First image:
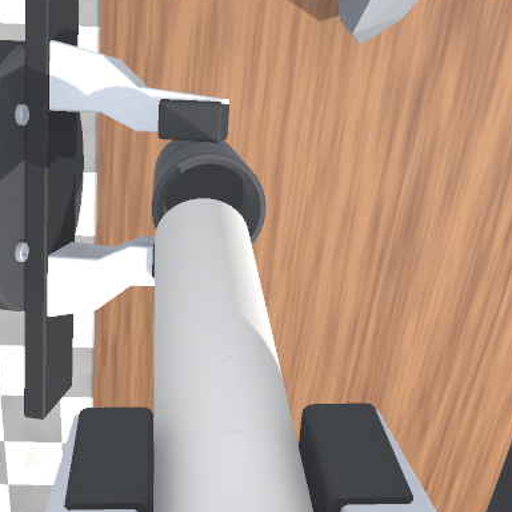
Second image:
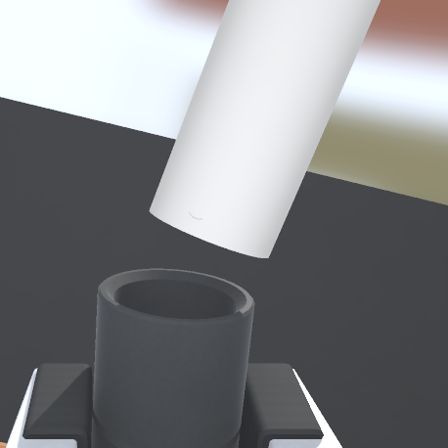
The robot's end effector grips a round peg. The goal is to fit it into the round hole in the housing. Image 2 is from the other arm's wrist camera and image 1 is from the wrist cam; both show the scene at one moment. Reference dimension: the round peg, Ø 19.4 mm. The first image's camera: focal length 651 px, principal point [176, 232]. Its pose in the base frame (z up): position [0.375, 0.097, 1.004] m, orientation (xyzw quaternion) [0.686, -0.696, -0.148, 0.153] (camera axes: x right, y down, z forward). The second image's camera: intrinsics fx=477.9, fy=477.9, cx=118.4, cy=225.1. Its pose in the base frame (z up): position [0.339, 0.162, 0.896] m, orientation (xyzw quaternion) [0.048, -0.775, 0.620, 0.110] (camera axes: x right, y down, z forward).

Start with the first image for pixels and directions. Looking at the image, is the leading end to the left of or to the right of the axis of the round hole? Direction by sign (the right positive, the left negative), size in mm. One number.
-2
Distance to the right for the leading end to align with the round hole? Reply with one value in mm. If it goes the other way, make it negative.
2
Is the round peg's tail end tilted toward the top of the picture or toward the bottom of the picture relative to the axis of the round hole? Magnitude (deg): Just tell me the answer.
Down, 17 degrees
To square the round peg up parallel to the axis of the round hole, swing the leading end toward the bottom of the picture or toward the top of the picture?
Down
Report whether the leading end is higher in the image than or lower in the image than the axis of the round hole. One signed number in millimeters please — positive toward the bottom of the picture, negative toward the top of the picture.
4
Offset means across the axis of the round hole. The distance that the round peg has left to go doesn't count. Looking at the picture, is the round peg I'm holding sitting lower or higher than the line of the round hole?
lower
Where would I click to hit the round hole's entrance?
[209, 210]
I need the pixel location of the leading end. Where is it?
[201, 239]
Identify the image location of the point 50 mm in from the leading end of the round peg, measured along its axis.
[222, 428]
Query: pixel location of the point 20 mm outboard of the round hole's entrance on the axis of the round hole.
[216, 232]
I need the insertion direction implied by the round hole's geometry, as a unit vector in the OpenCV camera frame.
[-0.02, -0.25, 0.97]
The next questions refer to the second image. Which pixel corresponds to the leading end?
[208, 232]
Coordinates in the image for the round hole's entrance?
[175, 291]
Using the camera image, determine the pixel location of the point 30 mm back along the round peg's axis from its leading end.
[286, 40]
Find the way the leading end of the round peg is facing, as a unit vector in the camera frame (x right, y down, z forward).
[-0.34, 0.92, 0.18]
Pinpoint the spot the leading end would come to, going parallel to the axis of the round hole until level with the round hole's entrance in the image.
[202, 296]
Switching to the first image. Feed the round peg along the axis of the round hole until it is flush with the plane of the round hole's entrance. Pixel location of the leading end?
[198, 227]
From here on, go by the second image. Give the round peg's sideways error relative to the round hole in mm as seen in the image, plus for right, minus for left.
+4 mm
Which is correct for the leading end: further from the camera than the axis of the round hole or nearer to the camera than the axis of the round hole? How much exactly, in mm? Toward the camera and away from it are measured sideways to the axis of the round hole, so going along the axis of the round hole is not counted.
Nearer, 1 mm
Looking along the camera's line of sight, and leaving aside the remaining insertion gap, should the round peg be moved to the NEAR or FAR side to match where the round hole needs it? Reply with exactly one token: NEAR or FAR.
FAR
